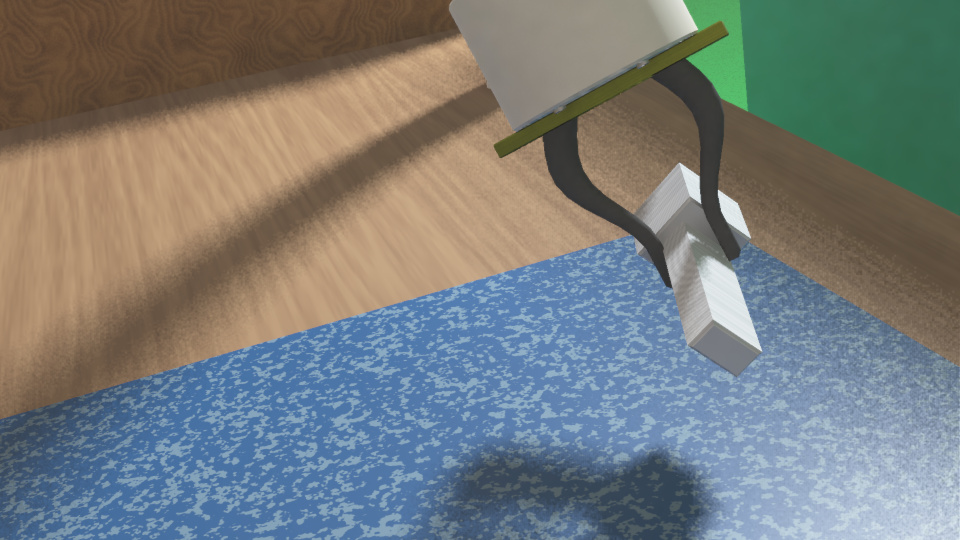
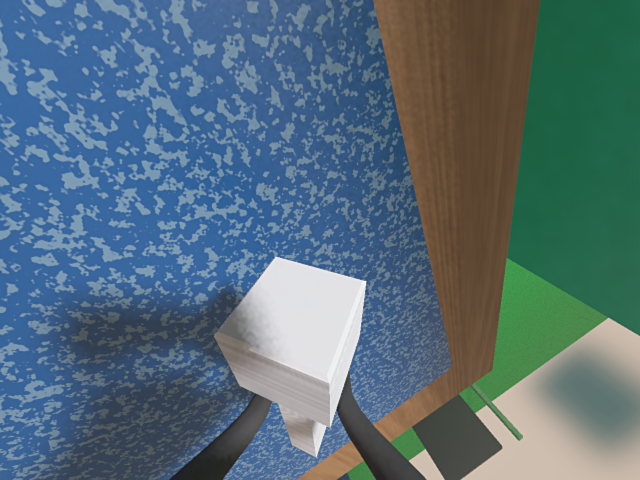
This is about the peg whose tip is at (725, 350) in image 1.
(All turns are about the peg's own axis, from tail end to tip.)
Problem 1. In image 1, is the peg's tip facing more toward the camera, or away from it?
toward
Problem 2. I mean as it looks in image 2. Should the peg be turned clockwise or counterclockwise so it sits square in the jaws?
counterclockwise
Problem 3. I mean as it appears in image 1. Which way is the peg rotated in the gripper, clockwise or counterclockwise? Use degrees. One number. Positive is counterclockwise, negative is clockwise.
22
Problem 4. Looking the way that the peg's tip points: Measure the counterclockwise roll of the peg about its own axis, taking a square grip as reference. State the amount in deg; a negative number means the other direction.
-22
